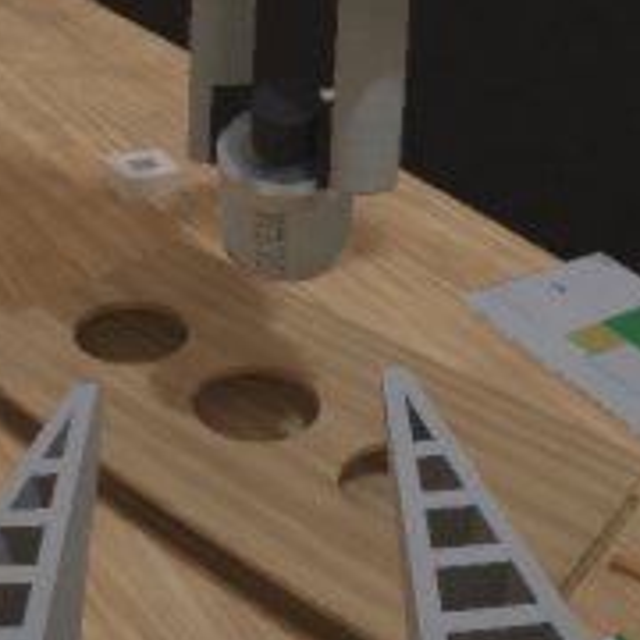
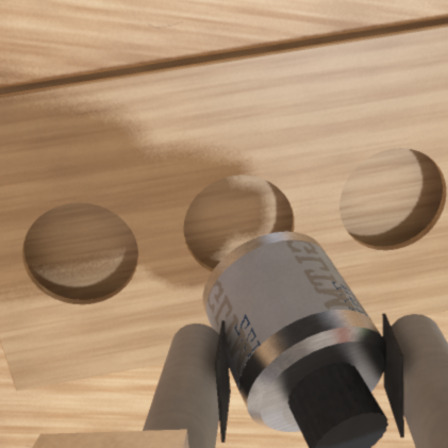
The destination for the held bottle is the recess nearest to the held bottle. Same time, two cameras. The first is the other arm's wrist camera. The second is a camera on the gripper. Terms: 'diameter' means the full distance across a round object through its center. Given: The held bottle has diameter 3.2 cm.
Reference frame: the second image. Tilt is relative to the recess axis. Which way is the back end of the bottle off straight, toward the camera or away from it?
Away from the camera, by 19°.

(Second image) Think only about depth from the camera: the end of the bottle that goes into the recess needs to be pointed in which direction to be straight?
Away from the camera

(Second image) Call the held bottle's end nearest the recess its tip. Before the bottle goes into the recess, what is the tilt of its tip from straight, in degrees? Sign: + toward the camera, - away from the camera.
+19°

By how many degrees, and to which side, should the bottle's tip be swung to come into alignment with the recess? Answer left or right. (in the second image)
8 degrees, right

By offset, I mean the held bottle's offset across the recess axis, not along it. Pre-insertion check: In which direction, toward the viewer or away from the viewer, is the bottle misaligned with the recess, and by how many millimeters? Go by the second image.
Toward the viewer, 7.8 mm

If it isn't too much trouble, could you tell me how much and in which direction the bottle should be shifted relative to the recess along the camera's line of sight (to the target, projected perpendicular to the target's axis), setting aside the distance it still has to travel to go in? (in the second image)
7.8 mm away from the camera
